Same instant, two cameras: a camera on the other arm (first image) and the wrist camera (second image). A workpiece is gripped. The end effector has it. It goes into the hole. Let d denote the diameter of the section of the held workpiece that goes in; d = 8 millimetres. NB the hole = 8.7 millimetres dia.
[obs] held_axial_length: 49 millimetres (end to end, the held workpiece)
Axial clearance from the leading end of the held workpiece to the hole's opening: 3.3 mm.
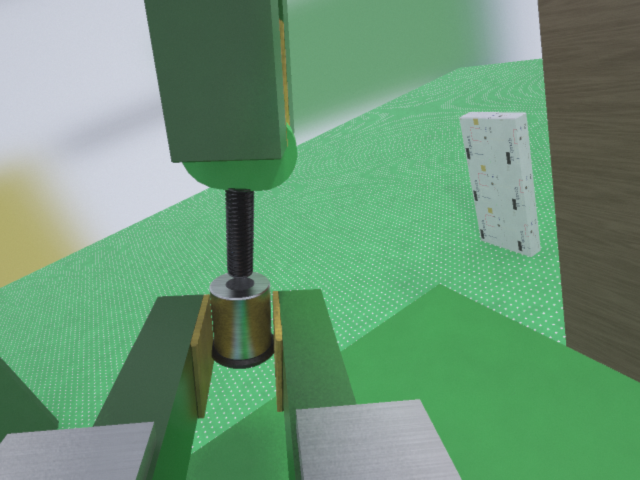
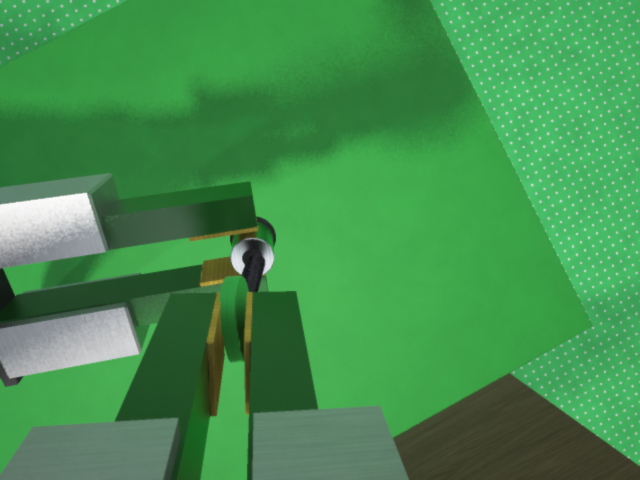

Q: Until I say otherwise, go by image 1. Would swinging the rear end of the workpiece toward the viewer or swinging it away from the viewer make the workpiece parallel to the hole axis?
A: Away
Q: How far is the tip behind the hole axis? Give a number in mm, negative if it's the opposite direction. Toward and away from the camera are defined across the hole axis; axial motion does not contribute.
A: 2
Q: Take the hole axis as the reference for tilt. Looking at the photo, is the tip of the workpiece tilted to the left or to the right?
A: To the left.
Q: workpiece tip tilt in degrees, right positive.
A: -2
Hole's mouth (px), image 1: (240, 283)
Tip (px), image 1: (240, 271)
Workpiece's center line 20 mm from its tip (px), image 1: (240, 213)
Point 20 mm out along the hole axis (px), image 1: (236, 221)
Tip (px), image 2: (256, 261)
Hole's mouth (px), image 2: (252, 258)
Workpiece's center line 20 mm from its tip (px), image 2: (247, 288)
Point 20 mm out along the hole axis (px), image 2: (251, 281)
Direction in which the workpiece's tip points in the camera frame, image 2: [0.02, -0.45, 0.89]
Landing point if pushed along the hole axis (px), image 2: (256, 258)
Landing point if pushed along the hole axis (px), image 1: (240, 281)
